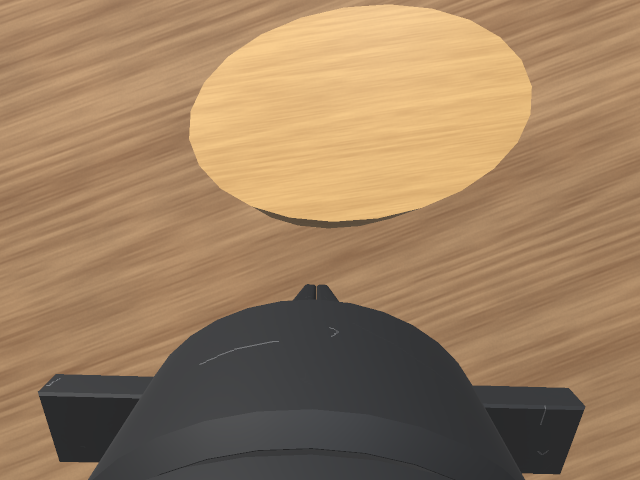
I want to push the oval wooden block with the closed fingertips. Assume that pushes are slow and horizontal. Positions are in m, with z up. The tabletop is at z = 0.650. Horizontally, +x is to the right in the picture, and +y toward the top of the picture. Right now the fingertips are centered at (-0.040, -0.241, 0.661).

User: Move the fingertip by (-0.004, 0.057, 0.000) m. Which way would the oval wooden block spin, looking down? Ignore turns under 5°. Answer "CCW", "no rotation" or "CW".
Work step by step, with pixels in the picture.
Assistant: The push goes from (316, 291) to (306, 142).
In the picture, it goes mostly up.
The center of mass is at (353, 135). Projected to the push's height, it's at (350, 144).
The push's line passes left of the center of mass.
Pushing up, left of the center of mass, turns it clockwise.
Answer: CW

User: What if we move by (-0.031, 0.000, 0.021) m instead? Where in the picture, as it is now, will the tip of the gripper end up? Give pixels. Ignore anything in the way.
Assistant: (217, 301)

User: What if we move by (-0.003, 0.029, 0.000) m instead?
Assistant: (309, 216)

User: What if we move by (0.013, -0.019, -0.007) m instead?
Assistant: (349, 337)
